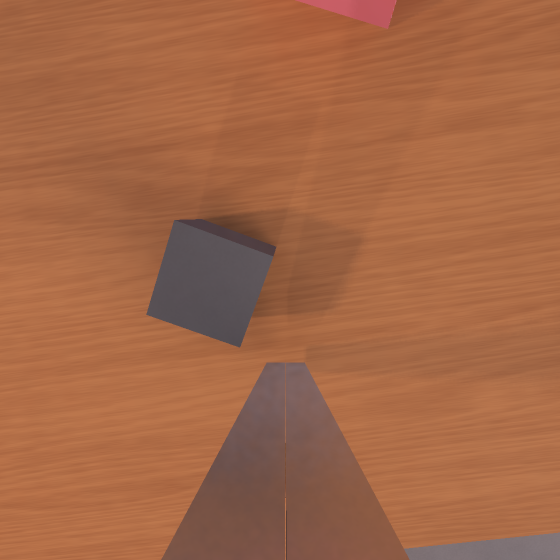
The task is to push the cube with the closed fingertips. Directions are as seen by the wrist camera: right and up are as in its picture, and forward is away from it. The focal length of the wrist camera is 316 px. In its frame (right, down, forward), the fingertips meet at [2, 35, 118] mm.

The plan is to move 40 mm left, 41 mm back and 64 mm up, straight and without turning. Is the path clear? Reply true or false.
false

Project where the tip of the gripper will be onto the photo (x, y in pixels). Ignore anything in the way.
[123, 162]

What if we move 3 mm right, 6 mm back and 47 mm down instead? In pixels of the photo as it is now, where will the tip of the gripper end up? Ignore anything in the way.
[295, 511]

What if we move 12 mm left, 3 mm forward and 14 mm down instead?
[255, 407]

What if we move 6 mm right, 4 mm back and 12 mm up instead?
[302, 342]

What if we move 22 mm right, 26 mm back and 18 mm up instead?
[364, 338]
